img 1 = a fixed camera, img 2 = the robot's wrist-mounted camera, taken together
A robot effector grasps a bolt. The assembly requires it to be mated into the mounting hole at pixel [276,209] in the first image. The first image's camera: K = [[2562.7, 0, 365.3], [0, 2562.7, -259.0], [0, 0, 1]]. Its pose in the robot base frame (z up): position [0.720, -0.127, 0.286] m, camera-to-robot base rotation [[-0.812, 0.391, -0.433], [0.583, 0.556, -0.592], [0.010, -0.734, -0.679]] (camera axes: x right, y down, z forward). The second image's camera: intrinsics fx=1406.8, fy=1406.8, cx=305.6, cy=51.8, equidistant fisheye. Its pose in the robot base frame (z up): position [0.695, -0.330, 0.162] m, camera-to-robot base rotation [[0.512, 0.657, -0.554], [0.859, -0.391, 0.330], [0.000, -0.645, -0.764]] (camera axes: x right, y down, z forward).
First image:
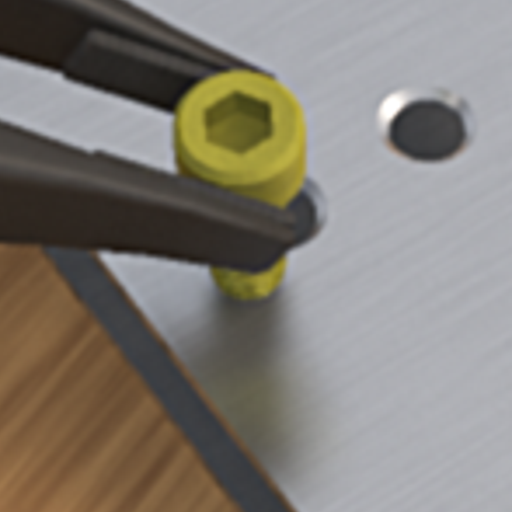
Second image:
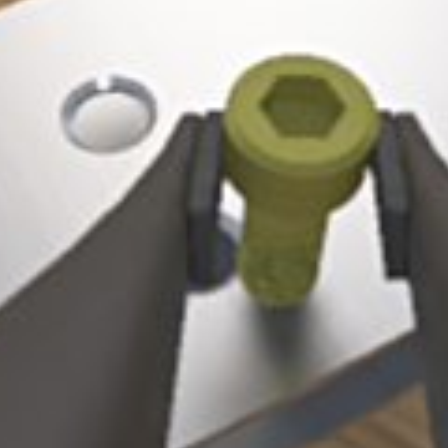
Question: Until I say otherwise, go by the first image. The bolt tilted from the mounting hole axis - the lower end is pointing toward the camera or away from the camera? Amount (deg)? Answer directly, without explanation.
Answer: Away, 5°
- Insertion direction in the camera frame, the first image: [-0.01, 0.73, 0.68]
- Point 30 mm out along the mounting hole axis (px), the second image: (177, 95)

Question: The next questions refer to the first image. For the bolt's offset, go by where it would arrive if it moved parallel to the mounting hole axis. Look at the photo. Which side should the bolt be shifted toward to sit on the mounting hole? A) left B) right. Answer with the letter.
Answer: B

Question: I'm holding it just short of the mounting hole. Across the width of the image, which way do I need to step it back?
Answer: To the right.
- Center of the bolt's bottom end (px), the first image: (248, 266)
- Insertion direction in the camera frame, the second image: [0.00, 0.64, 0.76]
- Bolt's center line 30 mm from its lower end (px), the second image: (300, 119)
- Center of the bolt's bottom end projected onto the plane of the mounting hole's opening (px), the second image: (277, 280)

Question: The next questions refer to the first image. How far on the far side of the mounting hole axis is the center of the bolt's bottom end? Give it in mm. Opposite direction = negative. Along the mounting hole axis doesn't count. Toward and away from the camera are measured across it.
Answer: -10.0

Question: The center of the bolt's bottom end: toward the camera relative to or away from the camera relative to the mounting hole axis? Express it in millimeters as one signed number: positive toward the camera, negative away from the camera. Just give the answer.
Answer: 10.0
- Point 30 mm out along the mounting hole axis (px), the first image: (273, 57)
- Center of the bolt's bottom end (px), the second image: (277, 270)
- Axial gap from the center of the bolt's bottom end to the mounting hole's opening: 2.1 mm
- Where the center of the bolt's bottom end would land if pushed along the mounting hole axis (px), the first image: (248, 276)
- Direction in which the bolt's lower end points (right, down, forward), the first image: [0.00, 0.67, 0.75]
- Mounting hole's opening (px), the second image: (195, 250)
